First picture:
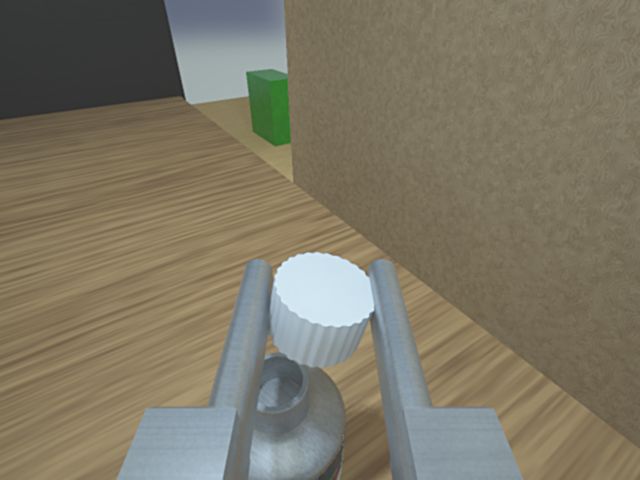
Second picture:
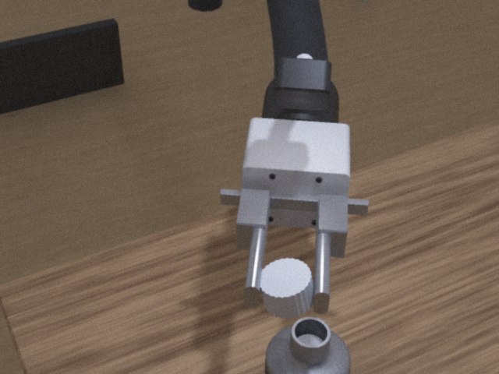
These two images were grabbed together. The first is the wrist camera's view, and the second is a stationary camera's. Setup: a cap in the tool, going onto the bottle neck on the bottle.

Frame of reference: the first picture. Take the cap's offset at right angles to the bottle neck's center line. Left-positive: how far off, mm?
-17 mm
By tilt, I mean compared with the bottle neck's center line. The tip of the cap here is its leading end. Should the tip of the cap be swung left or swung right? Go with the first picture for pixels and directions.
It should be swung right.
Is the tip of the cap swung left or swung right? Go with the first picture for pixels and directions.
It's swung left.
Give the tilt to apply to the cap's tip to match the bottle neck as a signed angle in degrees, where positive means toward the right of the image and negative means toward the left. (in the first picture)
+12°
